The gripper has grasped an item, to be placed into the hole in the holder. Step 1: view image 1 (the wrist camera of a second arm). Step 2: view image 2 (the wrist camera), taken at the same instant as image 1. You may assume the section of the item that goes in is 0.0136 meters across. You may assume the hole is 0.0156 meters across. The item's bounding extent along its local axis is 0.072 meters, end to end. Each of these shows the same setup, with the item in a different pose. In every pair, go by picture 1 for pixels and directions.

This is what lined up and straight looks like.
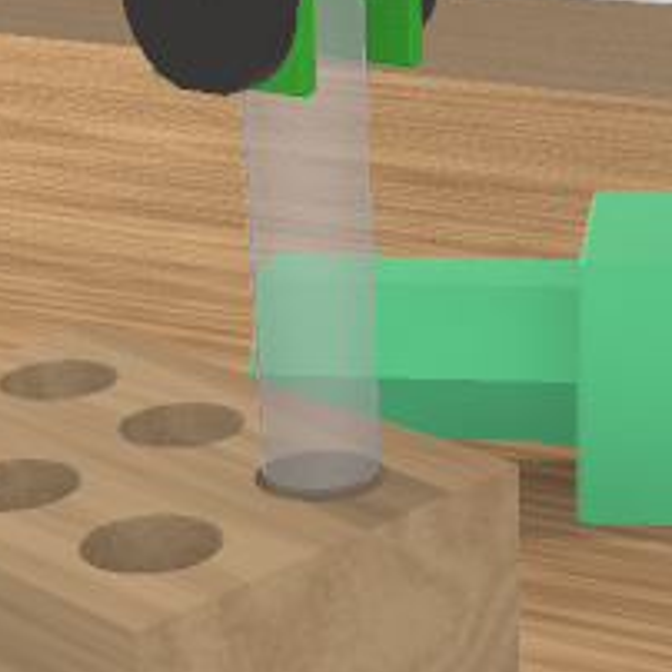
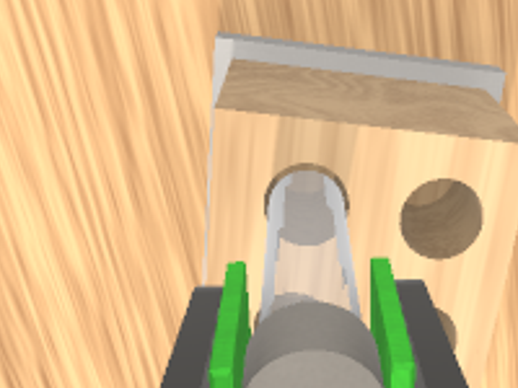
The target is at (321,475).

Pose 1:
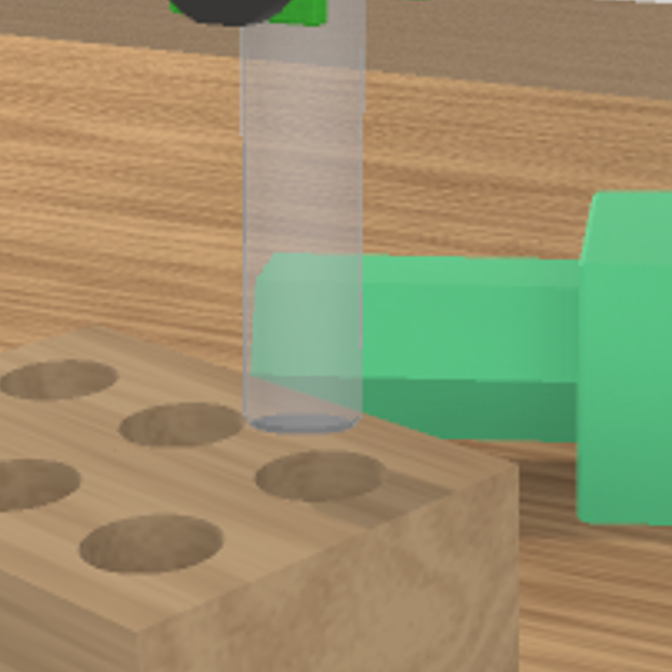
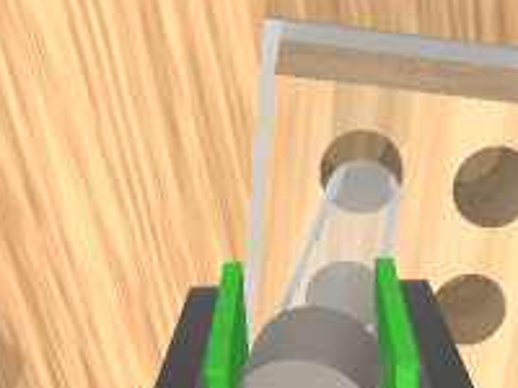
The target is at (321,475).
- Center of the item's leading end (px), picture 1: (302,423)
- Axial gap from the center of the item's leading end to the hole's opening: 6.0 mm

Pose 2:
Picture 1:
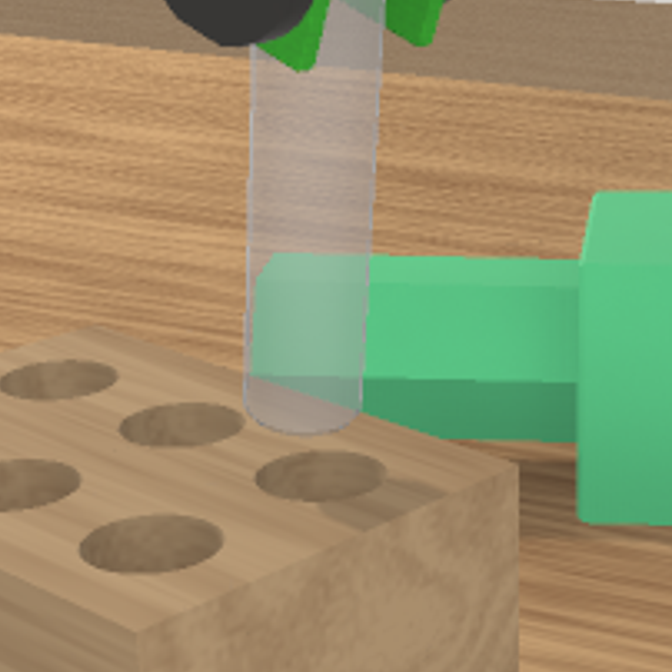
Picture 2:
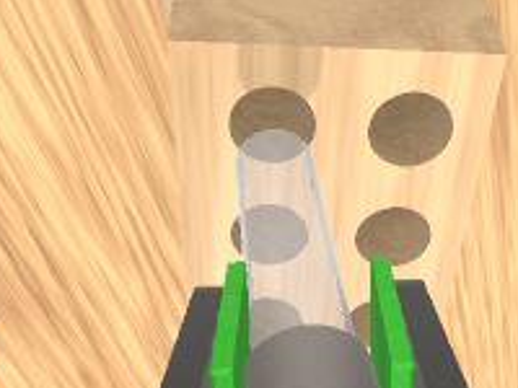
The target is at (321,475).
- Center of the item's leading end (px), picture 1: (302,409)
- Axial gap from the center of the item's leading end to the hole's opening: 7.7 mm

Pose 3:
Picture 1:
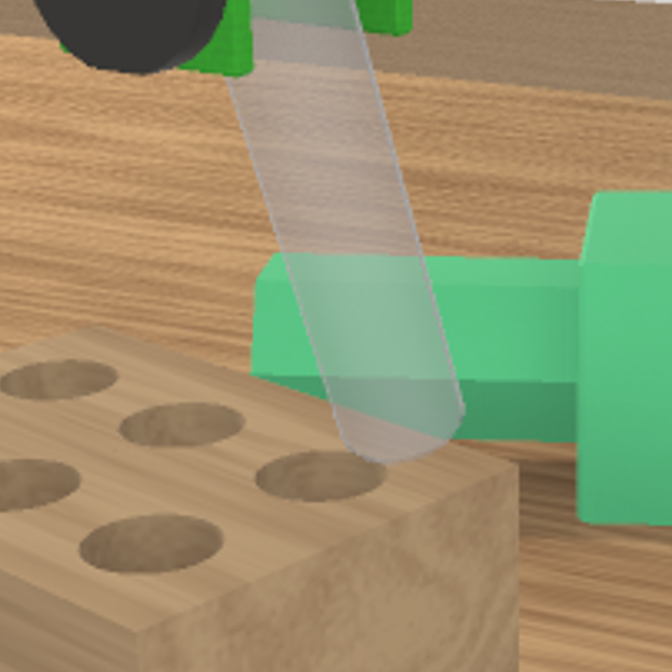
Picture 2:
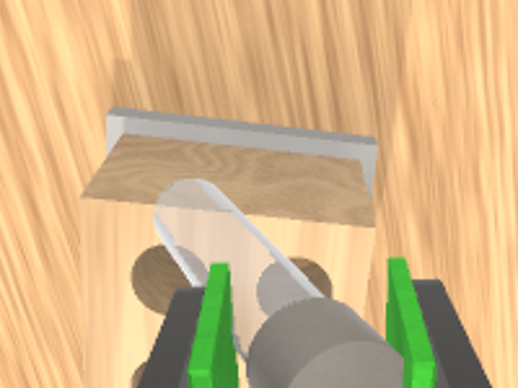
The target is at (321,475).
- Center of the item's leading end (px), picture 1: (404,426)
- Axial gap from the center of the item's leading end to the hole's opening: 12.2 mm

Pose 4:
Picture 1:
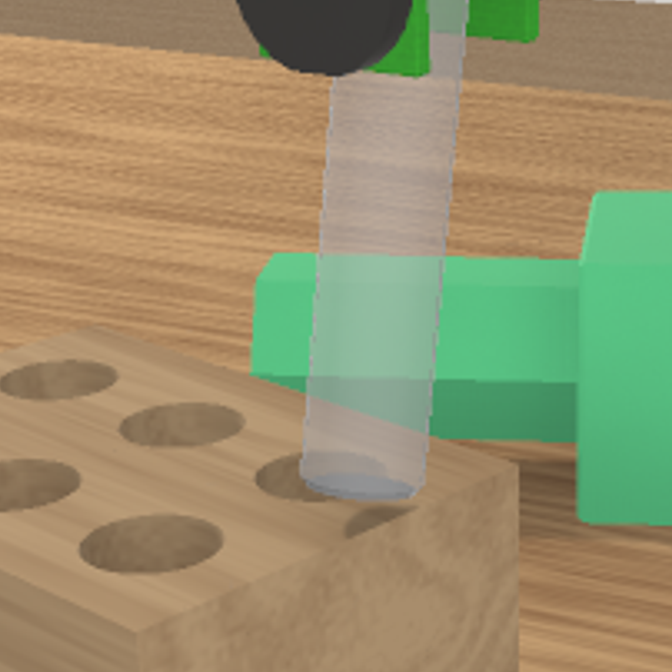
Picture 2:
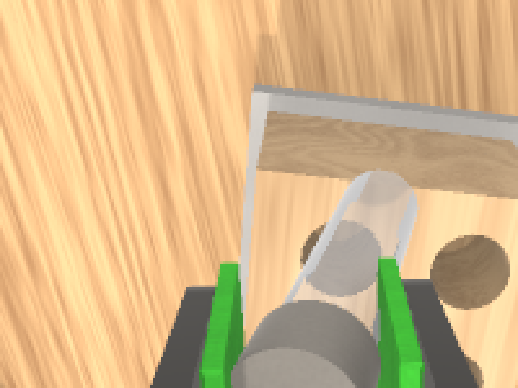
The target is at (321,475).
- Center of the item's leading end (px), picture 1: (361,487)
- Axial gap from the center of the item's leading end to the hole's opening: 3.7 mm
